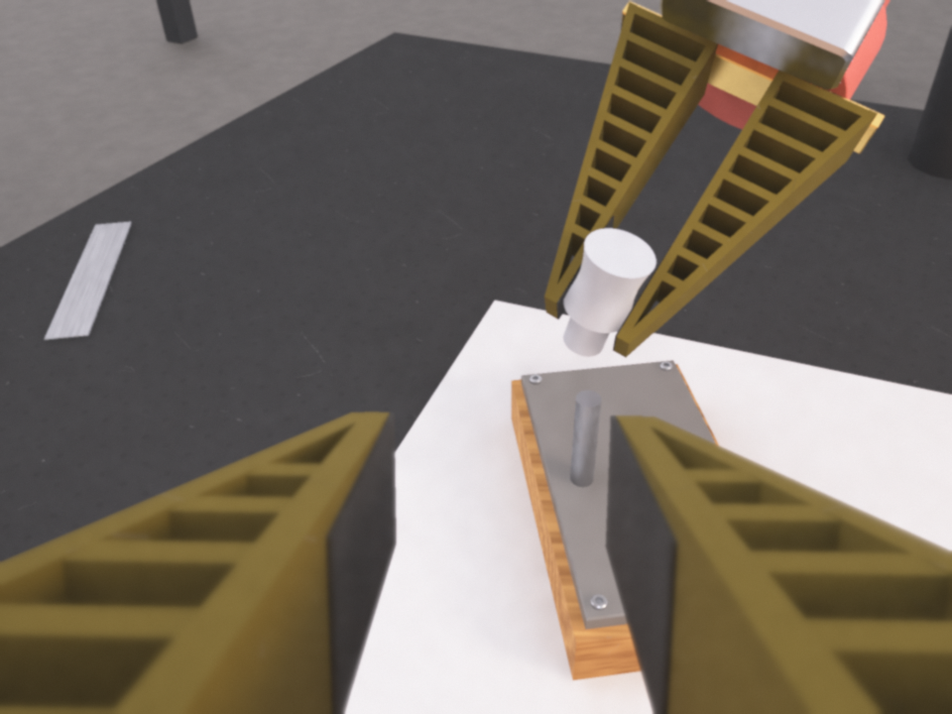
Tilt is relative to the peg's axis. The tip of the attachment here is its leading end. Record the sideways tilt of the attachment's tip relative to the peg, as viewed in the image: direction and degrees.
Left, 13.4°
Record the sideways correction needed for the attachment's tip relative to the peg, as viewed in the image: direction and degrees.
Right, 13.4°
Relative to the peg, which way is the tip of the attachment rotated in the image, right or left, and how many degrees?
Left, 13.4 degrees
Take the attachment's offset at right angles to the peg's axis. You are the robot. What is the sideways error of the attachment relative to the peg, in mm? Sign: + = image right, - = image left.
-4 mm
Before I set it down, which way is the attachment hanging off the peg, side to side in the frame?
Left
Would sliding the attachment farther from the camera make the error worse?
Yes
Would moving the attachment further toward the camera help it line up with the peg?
Yes
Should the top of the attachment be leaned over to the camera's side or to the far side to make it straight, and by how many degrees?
To the far side, 6.8 degrees.
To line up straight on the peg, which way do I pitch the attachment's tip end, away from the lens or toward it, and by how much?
Toward the lens, 6.8°
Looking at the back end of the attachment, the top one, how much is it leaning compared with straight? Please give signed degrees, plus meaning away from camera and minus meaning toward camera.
-6.8°
